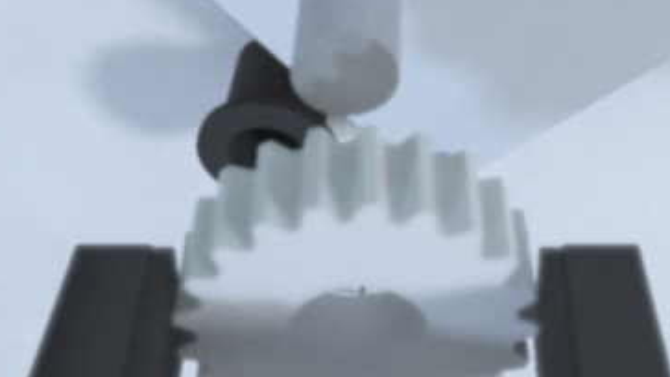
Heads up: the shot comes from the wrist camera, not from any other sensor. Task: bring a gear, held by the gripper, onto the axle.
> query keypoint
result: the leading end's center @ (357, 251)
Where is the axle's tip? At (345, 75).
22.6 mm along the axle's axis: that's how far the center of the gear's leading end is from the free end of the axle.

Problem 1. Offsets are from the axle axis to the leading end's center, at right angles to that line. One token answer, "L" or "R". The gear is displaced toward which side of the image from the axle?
R
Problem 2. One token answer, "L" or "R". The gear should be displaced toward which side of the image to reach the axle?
L
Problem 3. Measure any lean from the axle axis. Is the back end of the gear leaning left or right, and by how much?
Right, 2°
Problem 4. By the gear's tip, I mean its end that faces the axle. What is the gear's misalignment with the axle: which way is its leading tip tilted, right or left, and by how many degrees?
Left, 2 degrees
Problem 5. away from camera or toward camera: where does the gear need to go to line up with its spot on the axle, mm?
toward camera, 5.9 mm
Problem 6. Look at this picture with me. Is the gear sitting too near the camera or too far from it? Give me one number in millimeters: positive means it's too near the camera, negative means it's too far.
-5.9 mm
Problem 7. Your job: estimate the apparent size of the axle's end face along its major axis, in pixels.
109 px
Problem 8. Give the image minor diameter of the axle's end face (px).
83 px
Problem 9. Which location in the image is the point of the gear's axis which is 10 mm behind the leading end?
(358, 324)
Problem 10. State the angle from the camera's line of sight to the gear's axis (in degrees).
48 degrees
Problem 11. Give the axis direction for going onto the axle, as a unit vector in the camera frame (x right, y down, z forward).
[0.00, -0.60, 0.80]
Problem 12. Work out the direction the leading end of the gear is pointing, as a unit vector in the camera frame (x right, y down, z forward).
[-0.04, -0.60, 0.80]
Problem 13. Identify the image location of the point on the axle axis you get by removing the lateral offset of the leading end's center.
(335, 212)
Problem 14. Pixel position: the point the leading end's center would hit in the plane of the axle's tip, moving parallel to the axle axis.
(364, 113)
